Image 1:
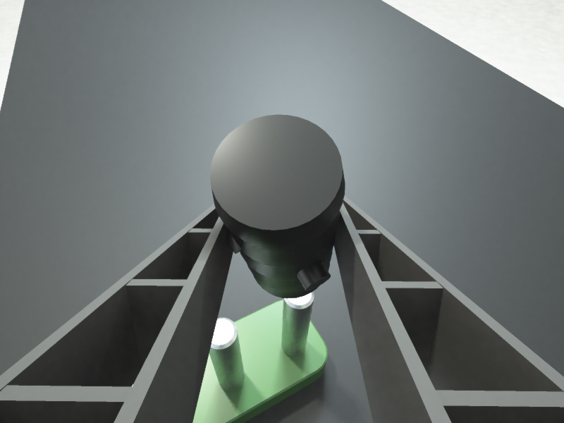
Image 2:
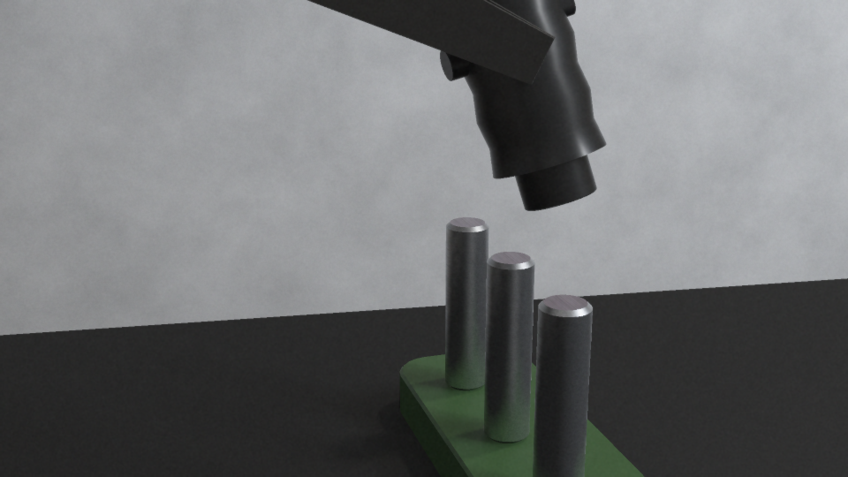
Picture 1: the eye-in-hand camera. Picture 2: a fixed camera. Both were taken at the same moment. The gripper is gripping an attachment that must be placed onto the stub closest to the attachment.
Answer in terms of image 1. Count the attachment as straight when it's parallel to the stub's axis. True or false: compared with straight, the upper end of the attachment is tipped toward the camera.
True
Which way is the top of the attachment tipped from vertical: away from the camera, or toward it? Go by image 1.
toward
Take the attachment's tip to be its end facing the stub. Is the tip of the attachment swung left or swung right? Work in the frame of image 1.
It's swung right.
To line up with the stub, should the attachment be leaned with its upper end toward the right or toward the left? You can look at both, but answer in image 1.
Its upper end should be leaned toward the right.
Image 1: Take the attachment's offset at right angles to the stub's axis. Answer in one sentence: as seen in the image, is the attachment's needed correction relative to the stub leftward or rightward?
Its needed correction is rightward.
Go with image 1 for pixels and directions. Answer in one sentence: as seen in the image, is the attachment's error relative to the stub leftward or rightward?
Its error is leftward.
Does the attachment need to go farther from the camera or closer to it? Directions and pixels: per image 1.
Farther from the camera, by 2.8 mm.
